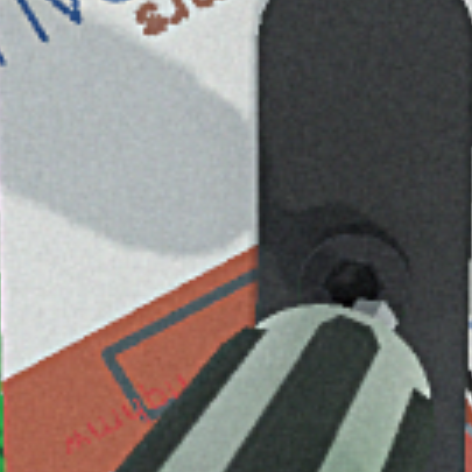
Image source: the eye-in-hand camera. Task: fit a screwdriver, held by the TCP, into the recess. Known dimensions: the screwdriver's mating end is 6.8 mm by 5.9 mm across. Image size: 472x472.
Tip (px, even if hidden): (372, 320)
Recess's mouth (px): (354, 289)
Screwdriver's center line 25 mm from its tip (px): (340, 379)
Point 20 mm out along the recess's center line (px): (347, 321)
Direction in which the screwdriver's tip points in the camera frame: [0.01, -0.25, 0.97]
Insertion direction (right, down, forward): [-0.11, -0.20, 0.97]
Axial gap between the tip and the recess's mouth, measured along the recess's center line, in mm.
Can't tell exactly from nearly end-on: probably 5 to 27 mm. A look from the side would settle it.
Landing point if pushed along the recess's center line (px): (373, 307)
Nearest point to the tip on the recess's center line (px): (351, 302)
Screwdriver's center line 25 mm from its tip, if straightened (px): (365, 367)
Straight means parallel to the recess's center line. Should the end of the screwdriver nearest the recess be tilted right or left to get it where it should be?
left
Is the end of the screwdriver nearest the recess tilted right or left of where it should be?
right
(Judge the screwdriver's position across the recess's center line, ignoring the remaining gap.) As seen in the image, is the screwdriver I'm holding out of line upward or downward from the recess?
downward
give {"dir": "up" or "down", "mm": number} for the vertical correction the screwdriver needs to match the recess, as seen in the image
{"dir": "up", "mm": 2.6}
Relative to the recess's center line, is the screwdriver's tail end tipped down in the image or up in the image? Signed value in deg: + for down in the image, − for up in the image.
3
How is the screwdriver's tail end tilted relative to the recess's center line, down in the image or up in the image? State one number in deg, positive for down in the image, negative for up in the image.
3
